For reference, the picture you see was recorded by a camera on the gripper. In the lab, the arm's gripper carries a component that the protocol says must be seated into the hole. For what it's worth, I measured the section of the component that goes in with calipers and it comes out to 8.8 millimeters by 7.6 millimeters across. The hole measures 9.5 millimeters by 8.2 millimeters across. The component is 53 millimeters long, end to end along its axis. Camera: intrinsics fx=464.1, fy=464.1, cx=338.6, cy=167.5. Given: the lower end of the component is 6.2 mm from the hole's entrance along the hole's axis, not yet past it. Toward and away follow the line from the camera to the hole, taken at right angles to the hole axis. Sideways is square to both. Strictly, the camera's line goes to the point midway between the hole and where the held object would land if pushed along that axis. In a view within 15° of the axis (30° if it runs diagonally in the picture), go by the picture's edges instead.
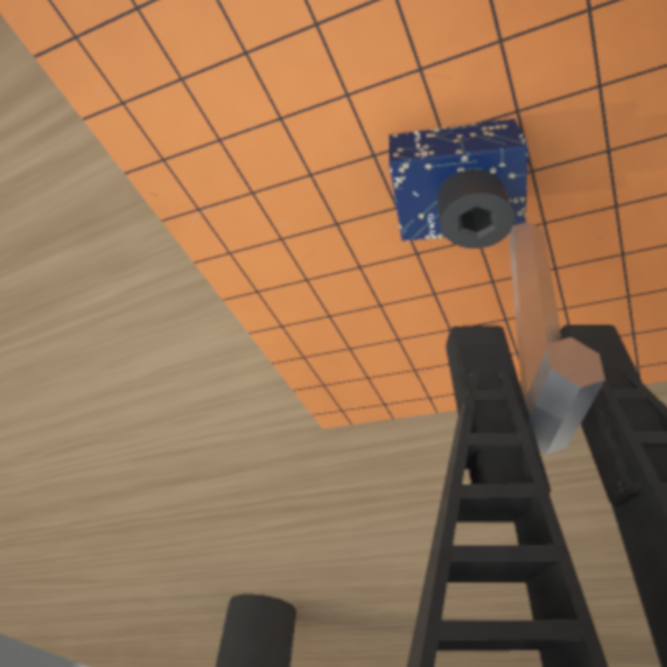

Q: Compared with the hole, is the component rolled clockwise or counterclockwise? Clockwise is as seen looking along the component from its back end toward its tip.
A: clockwise
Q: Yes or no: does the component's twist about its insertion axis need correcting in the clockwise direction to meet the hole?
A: No
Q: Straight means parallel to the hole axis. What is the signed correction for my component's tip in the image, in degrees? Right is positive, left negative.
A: -8.9°
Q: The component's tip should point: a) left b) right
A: a
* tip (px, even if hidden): [526, 233]
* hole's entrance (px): [477, 222]
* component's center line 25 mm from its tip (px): [535, 310]
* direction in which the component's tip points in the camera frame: [0.24, -0.56, 0.79]
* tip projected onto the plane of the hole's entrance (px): [520, 218]
